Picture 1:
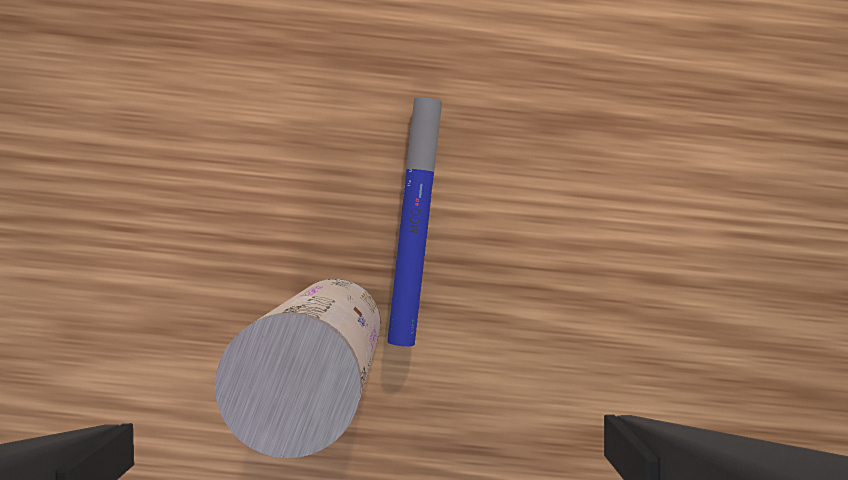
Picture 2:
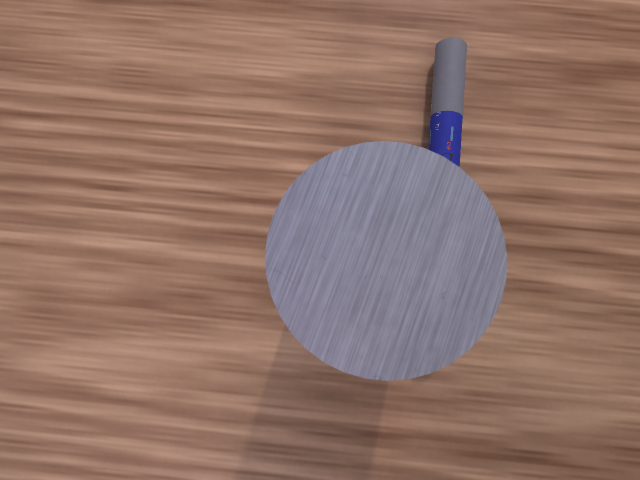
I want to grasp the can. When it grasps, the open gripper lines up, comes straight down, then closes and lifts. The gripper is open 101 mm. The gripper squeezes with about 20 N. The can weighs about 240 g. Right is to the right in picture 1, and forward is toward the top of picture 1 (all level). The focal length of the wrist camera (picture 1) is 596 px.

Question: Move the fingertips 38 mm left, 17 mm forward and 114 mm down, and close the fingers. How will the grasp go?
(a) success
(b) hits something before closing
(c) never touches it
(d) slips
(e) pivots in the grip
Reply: d
